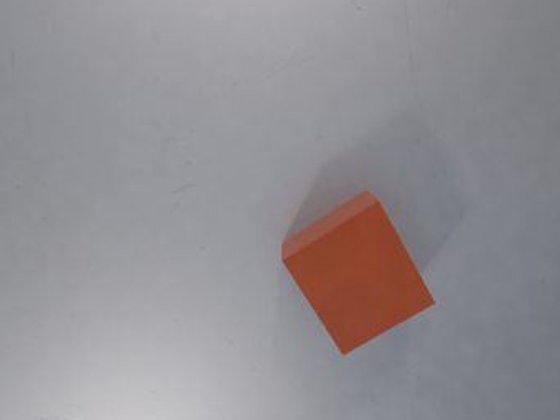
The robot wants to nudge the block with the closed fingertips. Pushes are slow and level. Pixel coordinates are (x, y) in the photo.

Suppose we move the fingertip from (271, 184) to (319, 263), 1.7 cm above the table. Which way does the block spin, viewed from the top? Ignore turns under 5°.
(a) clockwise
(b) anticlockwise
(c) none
b

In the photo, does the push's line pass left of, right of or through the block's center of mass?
Left of it

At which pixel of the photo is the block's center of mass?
(354, 271)

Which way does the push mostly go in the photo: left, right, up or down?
down
